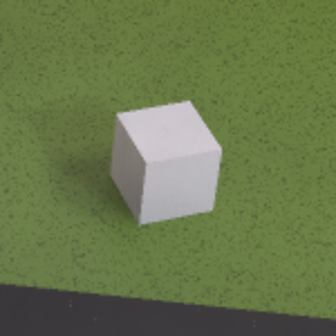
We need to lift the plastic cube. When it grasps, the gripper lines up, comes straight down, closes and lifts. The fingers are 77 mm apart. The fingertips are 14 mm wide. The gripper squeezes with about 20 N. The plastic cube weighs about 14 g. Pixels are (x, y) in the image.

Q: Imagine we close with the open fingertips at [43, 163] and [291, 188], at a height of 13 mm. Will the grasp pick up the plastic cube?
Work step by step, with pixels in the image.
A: Way in: clear.
The fingers overlap it by 12 mm from their tips.
Width at the pads: 29 mm
Once gripped, the pads press on it about 10° from head-on.
Weight: about 14 g
Center of mass: [164, 162], 7 mm horizontally from the middle of where it's gripped
The pads can hold that.
Answer: Yes
